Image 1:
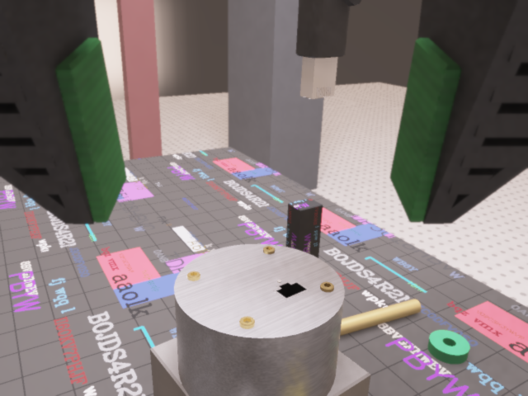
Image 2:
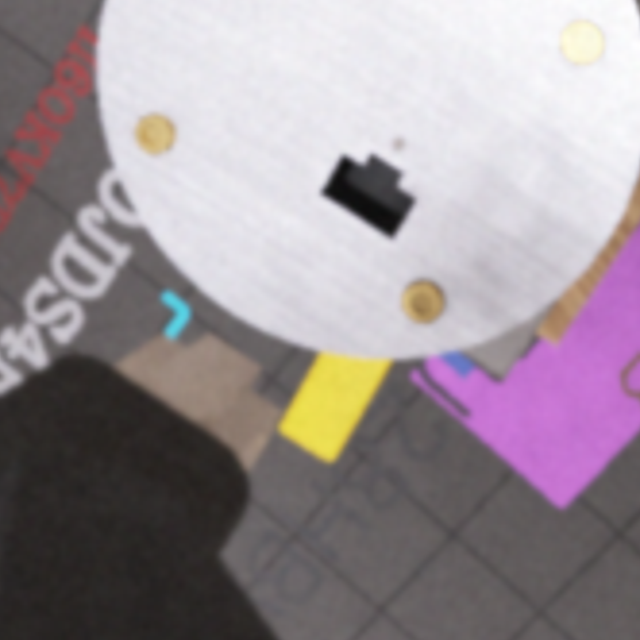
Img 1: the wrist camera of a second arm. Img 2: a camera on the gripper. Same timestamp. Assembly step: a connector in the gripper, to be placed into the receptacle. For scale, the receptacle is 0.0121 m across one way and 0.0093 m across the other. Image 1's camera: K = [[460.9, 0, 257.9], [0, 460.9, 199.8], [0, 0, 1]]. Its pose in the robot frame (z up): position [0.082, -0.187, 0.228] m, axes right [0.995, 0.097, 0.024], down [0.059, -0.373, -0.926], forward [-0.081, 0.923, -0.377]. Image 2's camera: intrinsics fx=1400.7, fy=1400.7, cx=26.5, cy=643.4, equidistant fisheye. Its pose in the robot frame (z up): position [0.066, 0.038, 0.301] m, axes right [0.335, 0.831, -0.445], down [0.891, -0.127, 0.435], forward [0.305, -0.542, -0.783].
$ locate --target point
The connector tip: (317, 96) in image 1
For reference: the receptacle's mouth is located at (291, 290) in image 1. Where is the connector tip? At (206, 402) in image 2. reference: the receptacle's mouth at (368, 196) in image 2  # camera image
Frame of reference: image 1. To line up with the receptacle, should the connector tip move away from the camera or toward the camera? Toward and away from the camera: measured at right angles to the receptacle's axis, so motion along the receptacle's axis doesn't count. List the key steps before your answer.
Image 1: tip at (317, 96), receptacle at (291, 290)
Image 2: tip at (206, 402), receptacle at (368, 196)
Let g be the gap along the axis, d the offset away from image 1's camera, and s the offset to the right in image 1
s ≈ 5.2 mm
In image 1 it looks 73.6 mm out along the axis: 0.84 g + 0.54 d - 0.01 s = 73.6
In image 2 it looks 20.1 mm out along the axis: 0.28 g - 0.91 d + 0.31 s = 20.1
Solving: g = 84.1 mm, d = 5.6 mm
Final answer: Toward
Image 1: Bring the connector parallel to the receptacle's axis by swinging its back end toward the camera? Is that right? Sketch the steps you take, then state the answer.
If it were straight, the connector would be seen about 81° from end-on
It's seen about 79° from end-on
Its back end leans 81 - 79 = 2° toward the camera, so its tip points away from the camera
Final answer: No
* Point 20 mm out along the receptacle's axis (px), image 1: (294, 250)
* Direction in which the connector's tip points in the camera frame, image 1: [-0.03, 0.91, 0.41]
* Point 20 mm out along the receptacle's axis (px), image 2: (330, 220)
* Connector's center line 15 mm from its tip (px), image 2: (129, 466)
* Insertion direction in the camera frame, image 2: [0.44, -0.44, 0.78]
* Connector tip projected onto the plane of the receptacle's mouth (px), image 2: (415, 224)
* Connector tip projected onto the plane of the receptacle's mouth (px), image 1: (303, 284)
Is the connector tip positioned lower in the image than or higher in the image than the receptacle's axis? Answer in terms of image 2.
Lower
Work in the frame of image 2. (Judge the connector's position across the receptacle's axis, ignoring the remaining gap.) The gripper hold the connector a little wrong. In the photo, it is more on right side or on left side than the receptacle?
Right side
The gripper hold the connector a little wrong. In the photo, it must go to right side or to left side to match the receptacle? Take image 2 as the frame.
Left side
